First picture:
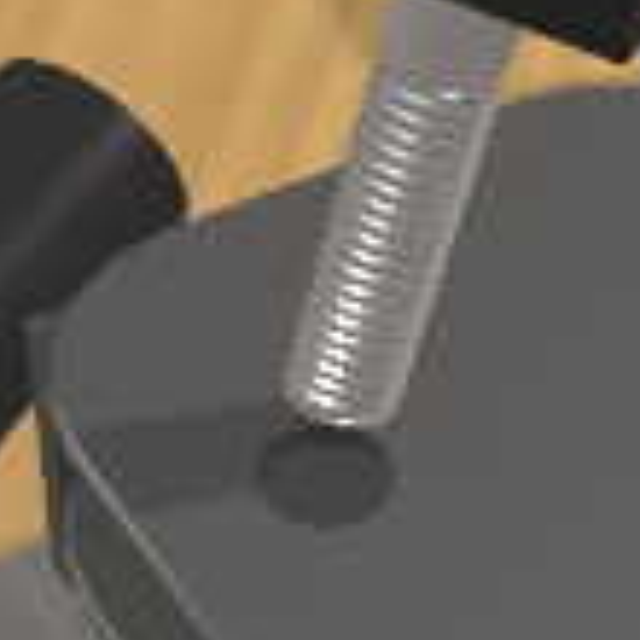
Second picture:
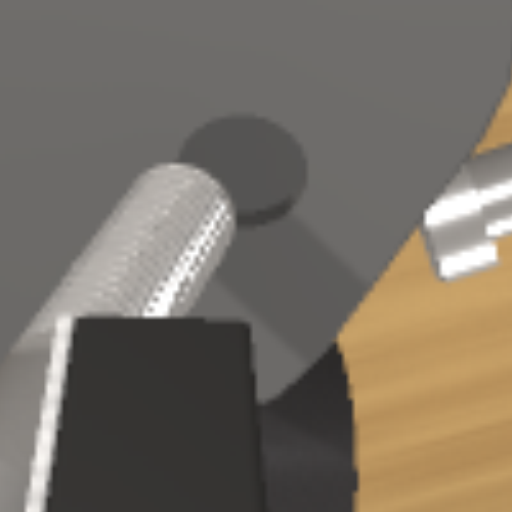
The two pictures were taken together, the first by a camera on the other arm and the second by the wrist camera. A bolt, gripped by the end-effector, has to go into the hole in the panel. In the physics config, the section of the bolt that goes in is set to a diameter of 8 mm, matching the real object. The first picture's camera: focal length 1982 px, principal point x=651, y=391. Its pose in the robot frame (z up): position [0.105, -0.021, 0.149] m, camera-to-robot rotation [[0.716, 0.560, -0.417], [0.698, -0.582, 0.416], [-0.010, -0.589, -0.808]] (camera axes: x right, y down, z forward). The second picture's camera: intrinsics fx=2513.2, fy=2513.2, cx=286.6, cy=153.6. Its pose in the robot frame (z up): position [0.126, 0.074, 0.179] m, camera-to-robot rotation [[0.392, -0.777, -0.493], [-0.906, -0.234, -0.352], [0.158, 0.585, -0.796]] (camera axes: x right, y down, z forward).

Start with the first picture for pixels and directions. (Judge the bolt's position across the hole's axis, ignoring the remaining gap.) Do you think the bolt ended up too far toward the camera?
No

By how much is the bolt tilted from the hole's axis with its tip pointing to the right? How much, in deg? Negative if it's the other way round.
-11

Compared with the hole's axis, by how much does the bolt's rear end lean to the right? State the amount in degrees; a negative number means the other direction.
11

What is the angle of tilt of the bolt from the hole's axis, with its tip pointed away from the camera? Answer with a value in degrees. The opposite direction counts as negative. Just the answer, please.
-9
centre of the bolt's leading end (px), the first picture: x=339, y=392
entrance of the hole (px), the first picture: x=326, y=474
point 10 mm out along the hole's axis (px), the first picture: x=331, y=371
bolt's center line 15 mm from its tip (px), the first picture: x=397, y=209
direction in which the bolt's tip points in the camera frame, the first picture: [-0.33, 0.76, 0.56]
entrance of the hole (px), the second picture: x=242, y=172
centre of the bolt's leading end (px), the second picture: x=182, y=213
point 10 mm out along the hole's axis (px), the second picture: x=237, y=249
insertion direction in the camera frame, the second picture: [0.01, -0.50, 0.86]
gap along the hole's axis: 3.5 mm
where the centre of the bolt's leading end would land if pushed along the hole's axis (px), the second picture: x=184, y=187
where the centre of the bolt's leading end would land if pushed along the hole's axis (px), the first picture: x=337, y=428

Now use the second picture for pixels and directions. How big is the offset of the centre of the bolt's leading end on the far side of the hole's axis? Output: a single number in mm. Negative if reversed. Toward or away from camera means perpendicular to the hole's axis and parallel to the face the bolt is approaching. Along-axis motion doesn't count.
1.6

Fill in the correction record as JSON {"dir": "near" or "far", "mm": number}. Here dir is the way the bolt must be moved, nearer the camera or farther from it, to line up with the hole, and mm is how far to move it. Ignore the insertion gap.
{"dir": "near", "mm": 1.6}
